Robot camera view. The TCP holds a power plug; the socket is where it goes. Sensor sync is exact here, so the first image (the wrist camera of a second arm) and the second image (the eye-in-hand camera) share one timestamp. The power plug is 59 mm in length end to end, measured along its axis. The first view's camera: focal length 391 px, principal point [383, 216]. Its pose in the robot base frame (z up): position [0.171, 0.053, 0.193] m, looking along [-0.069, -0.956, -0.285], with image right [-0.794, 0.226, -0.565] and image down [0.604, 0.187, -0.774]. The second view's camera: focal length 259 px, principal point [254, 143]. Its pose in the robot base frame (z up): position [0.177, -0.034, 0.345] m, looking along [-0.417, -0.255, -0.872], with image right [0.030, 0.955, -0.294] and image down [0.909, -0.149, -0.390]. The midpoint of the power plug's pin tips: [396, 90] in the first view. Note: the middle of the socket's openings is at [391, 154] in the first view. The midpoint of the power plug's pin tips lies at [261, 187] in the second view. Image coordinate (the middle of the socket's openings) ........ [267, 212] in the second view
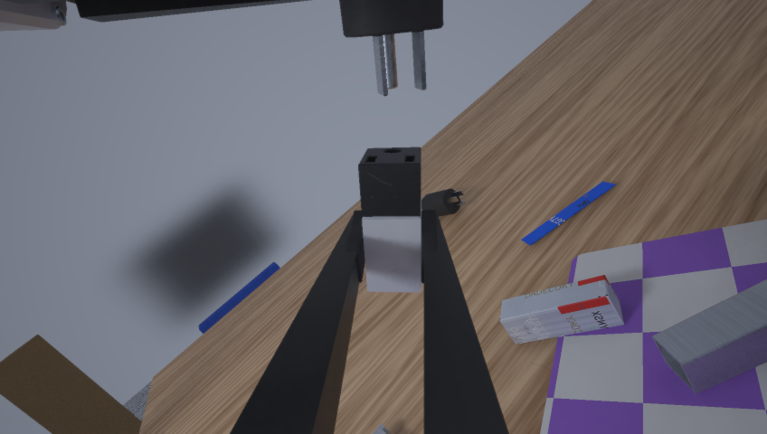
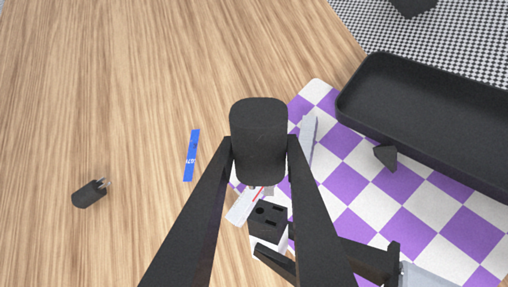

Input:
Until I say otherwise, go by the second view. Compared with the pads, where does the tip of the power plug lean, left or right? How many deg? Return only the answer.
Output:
left, 2 deg

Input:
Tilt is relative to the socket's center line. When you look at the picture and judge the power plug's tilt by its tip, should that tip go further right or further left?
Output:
The tip should go further right.

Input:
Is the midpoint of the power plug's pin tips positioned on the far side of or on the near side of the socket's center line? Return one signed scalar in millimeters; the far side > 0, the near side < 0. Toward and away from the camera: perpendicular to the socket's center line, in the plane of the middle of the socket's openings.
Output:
3.9

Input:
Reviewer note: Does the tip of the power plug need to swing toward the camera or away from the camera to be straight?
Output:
The tip needs to swing 4° toward the camera.

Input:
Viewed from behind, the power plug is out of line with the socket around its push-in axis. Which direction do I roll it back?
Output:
Clockwise

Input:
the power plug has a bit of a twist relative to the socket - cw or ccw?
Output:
ccw

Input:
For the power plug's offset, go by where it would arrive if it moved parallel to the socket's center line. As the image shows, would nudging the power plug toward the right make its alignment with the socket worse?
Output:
No

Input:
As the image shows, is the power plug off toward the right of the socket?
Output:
No
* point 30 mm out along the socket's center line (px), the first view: [387, 60]
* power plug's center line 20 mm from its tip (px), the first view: [391, 22]
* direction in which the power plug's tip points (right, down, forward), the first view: [0.09, 0.89, 0.44]
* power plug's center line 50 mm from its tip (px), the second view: [259, 125]
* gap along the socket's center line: 20.6 mm
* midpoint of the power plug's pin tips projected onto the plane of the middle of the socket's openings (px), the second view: [263, 208]
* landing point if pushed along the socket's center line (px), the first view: [398, 151]

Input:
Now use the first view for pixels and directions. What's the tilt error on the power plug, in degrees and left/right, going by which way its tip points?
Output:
3° right

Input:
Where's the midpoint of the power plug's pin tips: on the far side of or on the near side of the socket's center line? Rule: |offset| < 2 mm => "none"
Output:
far side

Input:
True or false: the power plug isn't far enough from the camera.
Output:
False
